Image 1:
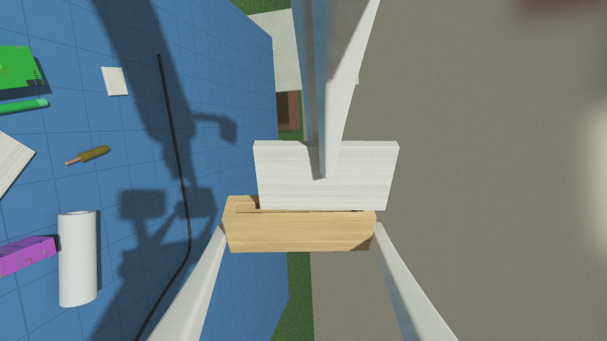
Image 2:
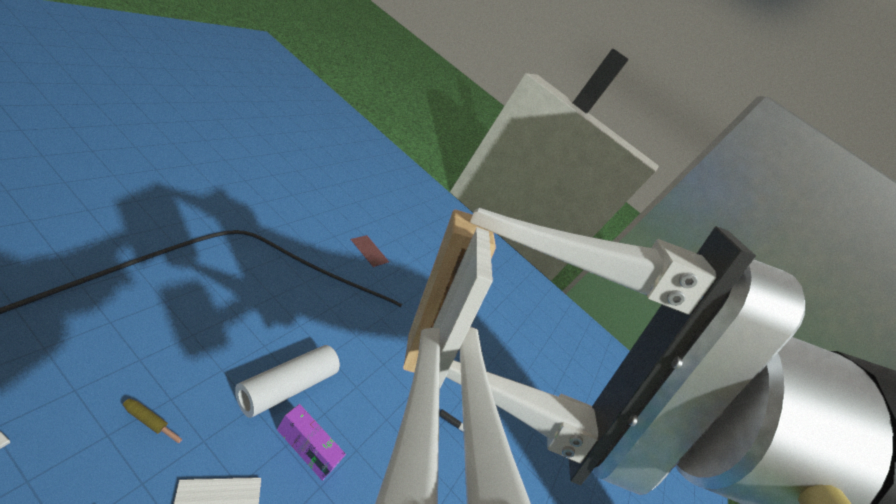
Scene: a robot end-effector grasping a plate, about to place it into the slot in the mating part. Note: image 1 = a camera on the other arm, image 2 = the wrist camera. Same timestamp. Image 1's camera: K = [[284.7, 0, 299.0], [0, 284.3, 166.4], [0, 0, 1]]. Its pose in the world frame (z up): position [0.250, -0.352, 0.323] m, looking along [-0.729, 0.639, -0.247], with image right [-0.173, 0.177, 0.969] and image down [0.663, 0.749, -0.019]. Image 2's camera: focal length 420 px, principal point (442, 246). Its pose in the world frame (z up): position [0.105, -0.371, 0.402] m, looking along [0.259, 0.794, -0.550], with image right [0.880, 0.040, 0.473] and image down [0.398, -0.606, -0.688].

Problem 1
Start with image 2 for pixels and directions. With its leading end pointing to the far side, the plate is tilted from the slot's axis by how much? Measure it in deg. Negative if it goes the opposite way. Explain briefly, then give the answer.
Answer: If it were straight, the plate would be seen about 33° from end-on
It's seen about 33° from end-on
Its back end leans 33 - 33 = 0°
Final answer: 0

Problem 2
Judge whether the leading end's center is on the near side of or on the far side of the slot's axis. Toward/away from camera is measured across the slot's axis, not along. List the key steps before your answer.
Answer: Image 2: leading end at (454, 291), slot at (445, 312)
Image 1: leading end at (322, 206), slot at (299, 206)
Let g be the gap along the axis, d the offset away from image 2's camera, and s the offset to the right in image 2
s ≈ 3.5 mm
In image 2 it looks -8.5 mm out along the axis: 0.59 g + 0.81 d - 0.01 s = -8.5
In image 1 it looks 0.0 mm out along the axis: 0.7 g - 0.2 d - 0.68 s = 0.0
Solving: g = 0.3 mm, d = -10.7 mm
Final answer: Near side

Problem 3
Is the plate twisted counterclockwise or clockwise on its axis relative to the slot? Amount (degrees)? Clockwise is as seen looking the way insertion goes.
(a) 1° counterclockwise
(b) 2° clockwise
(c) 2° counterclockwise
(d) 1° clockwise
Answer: b

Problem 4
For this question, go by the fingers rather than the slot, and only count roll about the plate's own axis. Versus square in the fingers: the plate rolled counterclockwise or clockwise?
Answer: Clockwise

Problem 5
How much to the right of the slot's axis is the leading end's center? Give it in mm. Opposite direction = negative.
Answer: +3.5

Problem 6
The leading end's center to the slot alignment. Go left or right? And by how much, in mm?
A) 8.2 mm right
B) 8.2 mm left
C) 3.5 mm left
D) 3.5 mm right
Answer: C

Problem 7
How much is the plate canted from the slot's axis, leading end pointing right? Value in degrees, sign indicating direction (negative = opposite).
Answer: +2

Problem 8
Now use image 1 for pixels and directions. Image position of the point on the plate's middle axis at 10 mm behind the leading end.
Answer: (323, 190)

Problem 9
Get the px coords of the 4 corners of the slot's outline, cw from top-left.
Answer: (237, 202), (360, 201), (363, 211), (234, 212)

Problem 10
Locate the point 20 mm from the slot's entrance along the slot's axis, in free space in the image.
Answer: (298, 175)

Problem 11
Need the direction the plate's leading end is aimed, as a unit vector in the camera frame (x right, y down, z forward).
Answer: [0.01, 0.81, 0.58]

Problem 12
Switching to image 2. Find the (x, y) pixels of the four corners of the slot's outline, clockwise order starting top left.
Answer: (461, 248), (478, 253), (431, 367), (417, 363)

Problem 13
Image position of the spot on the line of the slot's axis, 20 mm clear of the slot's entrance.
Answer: (444, 344)

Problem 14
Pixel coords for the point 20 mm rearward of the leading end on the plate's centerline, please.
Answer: (452, 322)

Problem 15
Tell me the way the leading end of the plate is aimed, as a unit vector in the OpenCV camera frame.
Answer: [0.07, -0.45, 0.89]

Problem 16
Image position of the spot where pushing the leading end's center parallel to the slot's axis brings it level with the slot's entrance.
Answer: (454, 291)

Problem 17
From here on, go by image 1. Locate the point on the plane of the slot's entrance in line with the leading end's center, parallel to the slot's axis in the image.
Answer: (322, 207)

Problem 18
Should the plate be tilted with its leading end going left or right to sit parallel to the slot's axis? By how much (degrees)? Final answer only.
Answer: 0°

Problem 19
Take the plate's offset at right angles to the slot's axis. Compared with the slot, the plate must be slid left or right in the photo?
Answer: Left

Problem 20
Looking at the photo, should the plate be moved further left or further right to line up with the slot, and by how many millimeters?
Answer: Further left, 11.2 mm

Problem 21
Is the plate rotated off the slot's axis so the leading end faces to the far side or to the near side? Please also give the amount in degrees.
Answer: Near side, 2°

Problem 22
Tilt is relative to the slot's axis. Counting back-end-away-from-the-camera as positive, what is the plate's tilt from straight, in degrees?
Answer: 2 degrees
